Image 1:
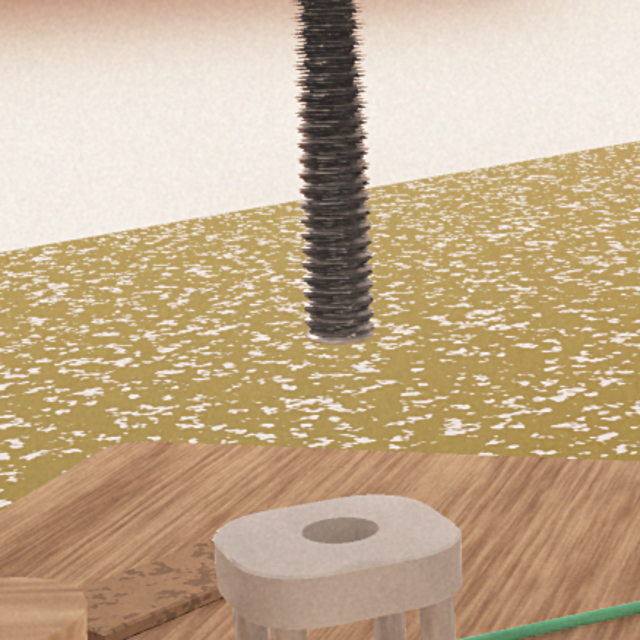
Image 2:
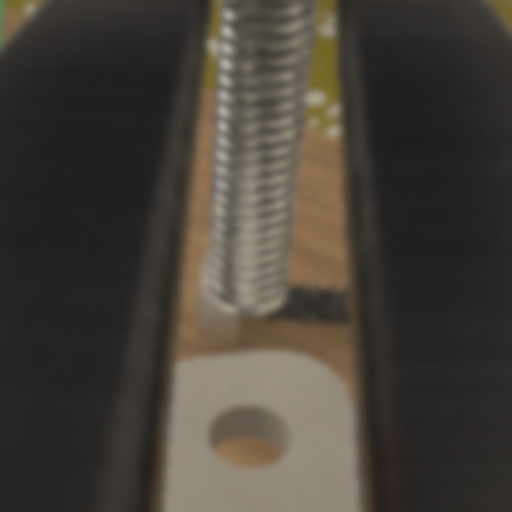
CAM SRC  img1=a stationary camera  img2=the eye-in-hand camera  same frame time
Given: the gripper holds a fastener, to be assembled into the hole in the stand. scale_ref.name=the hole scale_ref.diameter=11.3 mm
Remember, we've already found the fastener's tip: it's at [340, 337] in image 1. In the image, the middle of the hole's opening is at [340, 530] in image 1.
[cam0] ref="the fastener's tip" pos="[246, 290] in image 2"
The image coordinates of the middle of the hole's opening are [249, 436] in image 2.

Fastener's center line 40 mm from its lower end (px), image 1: [328, 35]
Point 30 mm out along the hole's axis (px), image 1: [326, 325]
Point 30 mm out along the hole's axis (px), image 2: [255, 290]
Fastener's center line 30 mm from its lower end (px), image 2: [261, 94]
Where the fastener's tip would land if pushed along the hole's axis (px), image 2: [242, 425]
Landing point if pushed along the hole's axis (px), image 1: [352, 526]
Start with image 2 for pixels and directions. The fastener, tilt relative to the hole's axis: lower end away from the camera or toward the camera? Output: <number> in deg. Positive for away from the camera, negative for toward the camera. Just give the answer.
-1.3
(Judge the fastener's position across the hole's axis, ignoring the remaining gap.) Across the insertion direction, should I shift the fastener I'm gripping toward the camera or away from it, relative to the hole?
I should shift it toward the camera.
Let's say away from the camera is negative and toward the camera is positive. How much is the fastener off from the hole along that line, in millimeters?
-1.9 mm
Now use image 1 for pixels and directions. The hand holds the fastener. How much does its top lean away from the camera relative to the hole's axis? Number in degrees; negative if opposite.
-1.2
